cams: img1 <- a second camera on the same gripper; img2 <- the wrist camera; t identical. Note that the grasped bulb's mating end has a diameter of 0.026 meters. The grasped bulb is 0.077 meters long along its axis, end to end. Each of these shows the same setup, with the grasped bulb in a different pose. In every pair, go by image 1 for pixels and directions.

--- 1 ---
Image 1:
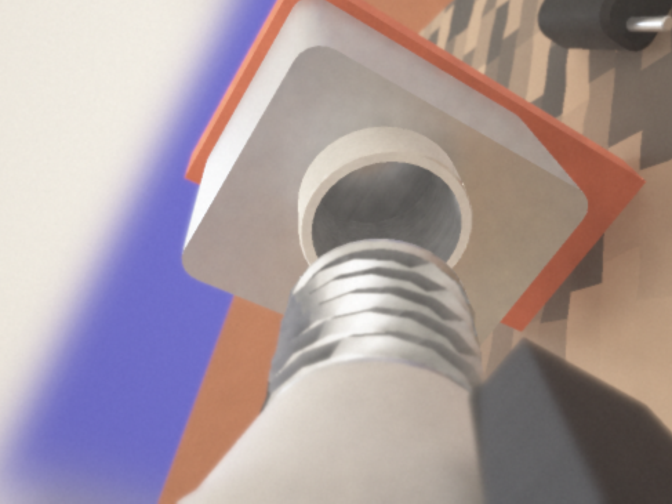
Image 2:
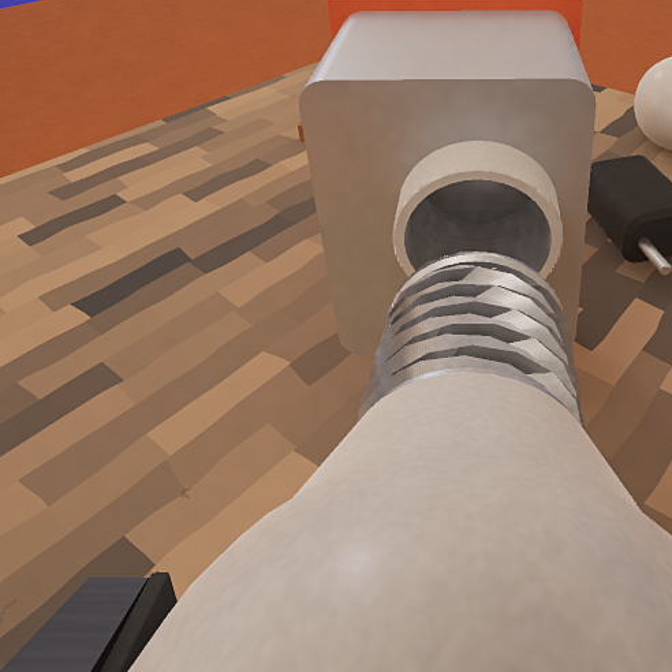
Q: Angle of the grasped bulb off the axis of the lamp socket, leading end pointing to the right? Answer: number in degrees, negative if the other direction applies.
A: 7

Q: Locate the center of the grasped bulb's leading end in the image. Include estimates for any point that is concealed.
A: (380, 316)

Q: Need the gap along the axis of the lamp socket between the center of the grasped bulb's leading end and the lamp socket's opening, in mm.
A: 27.7 mm

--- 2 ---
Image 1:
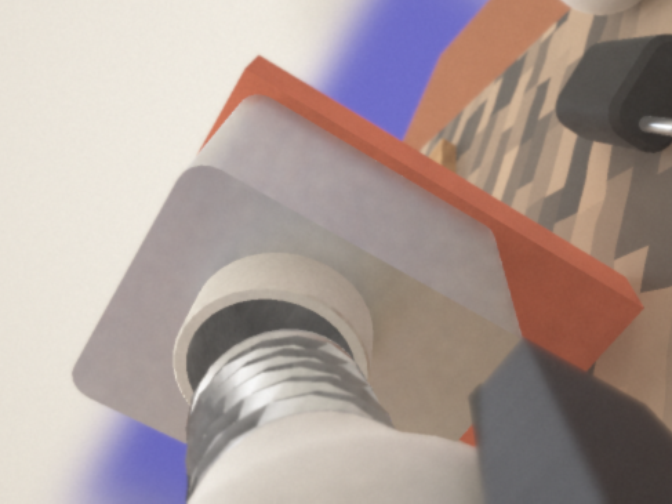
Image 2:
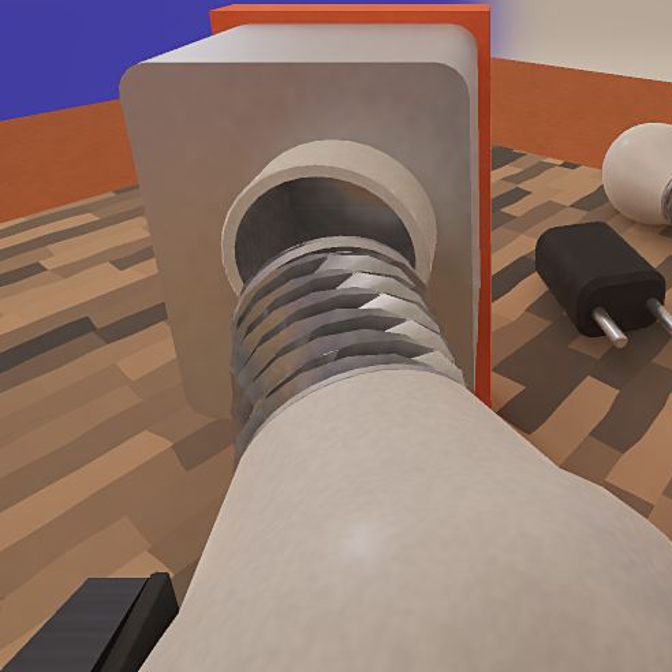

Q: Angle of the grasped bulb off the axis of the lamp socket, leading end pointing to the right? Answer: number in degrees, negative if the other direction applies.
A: -13

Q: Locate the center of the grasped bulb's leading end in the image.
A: (281, 412)

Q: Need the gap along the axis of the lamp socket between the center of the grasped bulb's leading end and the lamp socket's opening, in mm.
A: 10.7 mm

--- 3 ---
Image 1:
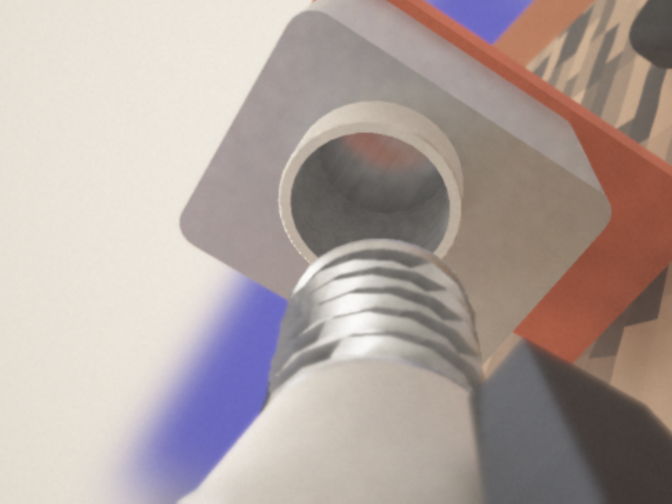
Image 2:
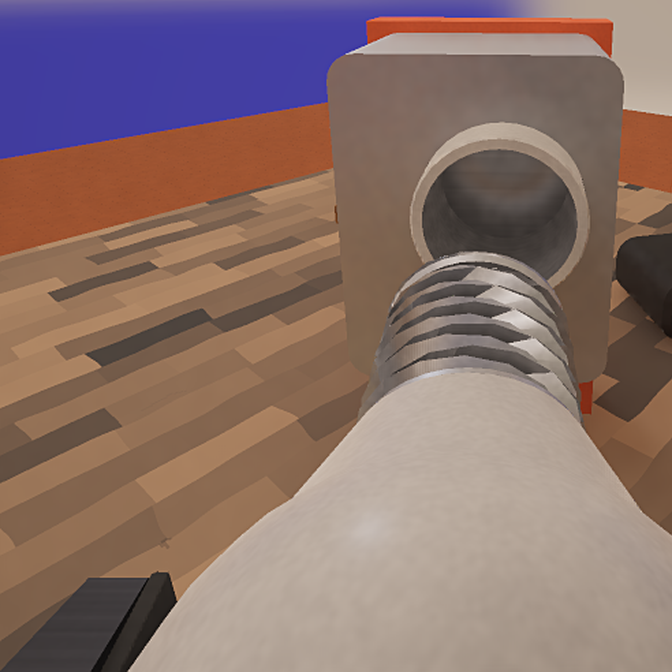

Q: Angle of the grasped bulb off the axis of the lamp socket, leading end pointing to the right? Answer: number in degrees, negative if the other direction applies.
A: -5

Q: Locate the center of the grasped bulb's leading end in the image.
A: (380, 316)

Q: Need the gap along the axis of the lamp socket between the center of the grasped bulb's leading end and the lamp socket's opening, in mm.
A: 23.2 mm
